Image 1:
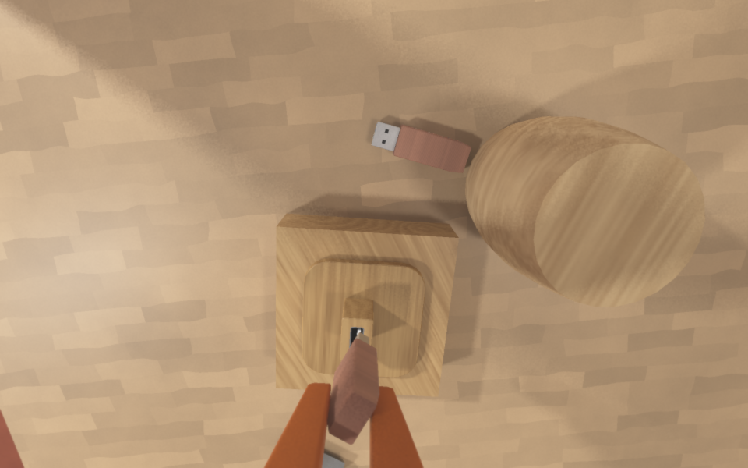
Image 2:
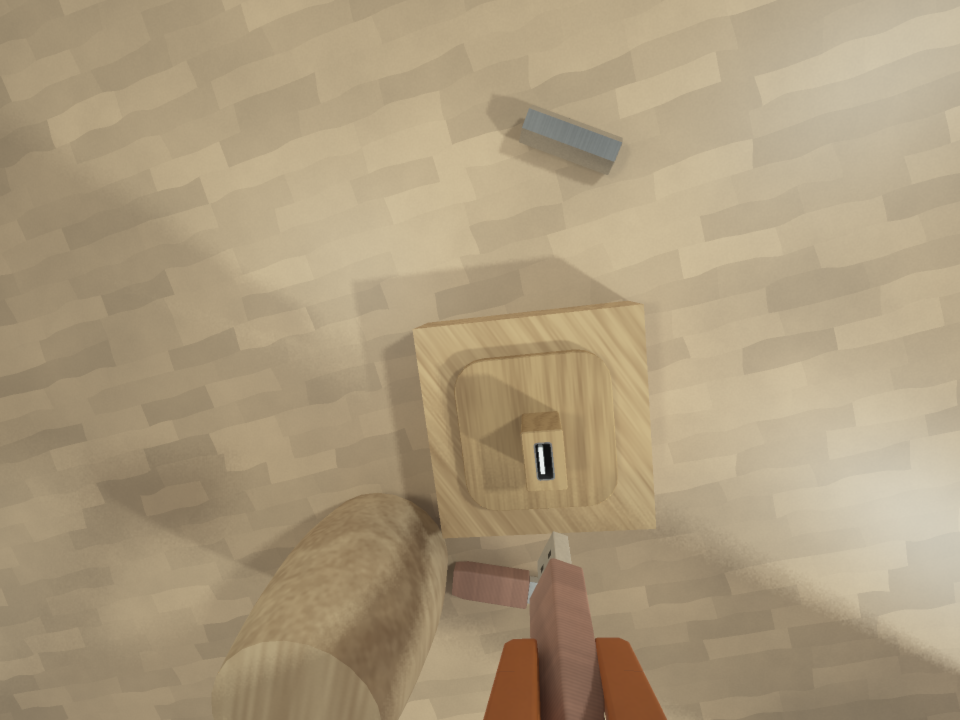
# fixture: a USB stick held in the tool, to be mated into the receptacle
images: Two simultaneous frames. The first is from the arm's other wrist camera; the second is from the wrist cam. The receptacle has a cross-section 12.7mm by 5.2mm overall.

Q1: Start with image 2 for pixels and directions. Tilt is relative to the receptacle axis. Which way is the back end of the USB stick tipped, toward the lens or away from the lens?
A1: Away from the lens
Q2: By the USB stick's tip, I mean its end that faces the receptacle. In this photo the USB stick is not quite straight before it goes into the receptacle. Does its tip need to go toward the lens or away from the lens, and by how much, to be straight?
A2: Away from the lens, 9°
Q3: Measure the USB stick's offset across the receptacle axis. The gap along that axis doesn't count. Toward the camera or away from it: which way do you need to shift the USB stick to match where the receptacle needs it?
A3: Toward
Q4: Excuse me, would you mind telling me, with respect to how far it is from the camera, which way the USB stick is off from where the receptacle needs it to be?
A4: Too far from the camera
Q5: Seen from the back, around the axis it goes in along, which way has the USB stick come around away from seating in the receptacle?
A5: Clockwise
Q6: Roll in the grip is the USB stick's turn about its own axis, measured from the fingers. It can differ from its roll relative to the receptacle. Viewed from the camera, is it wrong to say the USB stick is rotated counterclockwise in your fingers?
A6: Yes
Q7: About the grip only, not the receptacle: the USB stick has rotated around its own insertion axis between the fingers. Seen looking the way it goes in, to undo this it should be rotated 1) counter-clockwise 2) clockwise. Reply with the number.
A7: 1
